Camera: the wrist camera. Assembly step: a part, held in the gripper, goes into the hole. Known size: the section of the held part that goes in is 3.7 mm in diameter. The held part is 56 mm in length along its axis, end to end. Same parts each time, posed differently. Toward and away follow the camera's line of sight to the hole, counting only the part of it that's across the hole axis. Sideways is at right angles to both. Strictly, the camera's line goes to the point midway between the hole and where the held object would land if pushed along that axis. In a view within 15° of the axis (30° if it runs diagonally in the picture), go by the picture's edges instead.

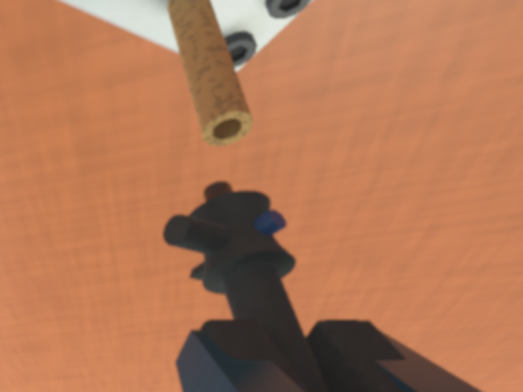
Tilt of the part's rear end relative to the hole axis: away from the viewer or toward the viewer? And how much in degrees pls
away, 3°
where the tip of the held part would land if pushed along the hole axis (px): [202, 137]

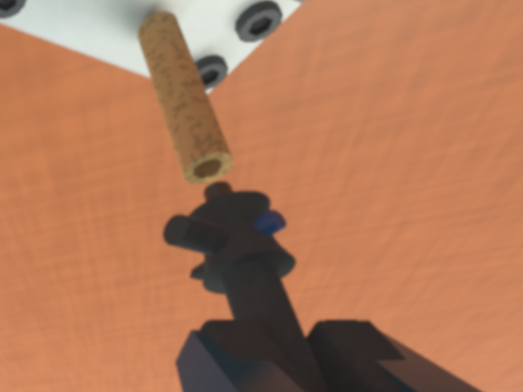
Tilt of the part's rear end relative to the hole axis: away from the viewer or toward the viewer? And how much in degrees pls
0°
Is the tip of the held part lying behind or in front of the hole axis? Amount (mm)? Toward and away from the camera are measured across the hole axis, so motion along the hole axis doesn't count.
0.0 mm
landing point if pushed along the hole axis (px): [209, 168]

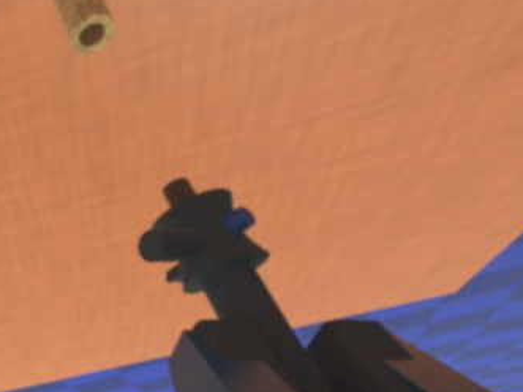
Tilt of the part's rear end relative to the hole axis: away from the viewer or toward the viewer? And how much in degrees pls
away, 7°
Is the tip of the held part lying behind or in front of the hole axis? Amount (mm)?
behind, 8.4 mm
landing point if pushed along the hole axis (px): [122, 62]

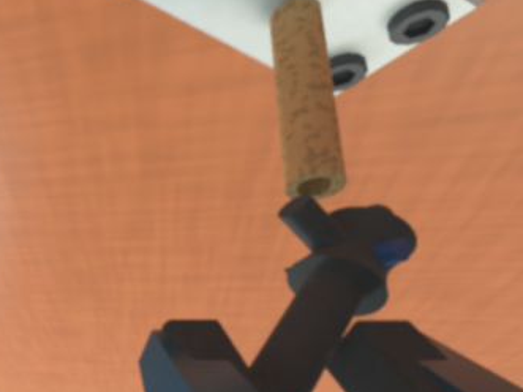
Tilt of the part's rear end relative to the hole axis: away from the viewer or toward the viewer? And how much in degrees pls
toward, 20°
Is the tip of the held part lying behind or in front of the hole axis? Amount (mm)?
behind, 7.8 mm
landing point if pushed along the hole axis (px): [377, 207]

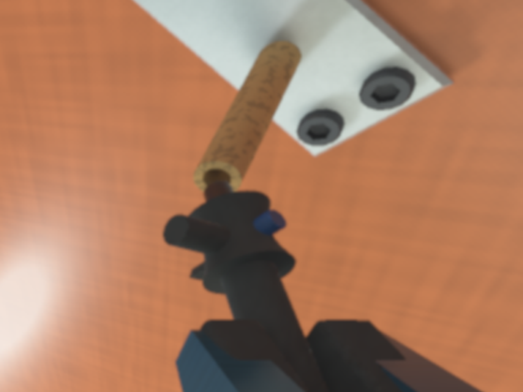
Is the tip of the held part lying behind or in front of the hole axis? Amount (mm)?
in front, 2.6 mm
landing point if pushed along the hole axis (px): [227, 167]

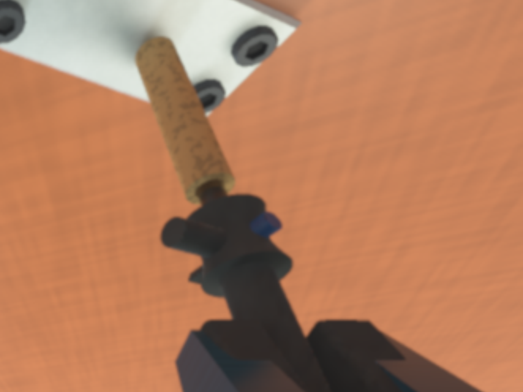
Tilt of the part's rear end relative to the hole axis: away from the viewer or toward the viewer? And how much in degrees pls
0°
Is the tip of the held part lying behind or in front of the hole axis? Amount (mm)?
0.0 mm
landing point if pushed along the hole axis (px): [210, 189]

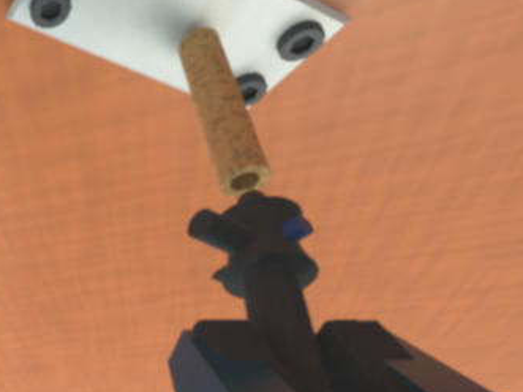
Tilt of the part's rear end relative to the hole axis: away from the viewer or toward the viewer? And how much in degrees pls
toward, 6°
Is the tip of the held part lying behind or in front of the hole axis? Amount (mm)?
0.0 mm
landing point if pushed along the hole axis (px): [245, 181]

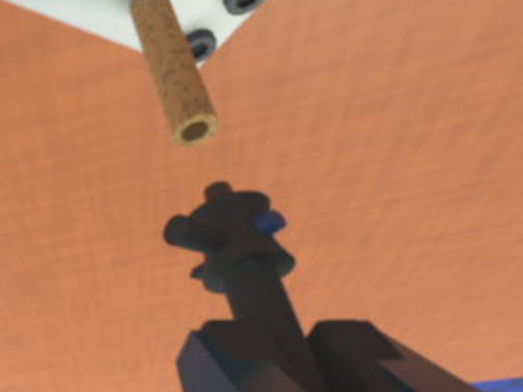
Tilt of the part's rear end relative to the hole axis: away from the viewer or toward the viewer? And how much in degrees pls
0°
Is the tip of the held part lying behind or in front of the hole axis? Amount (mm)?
0.0 mm
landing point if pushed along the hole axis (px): [195, 131]
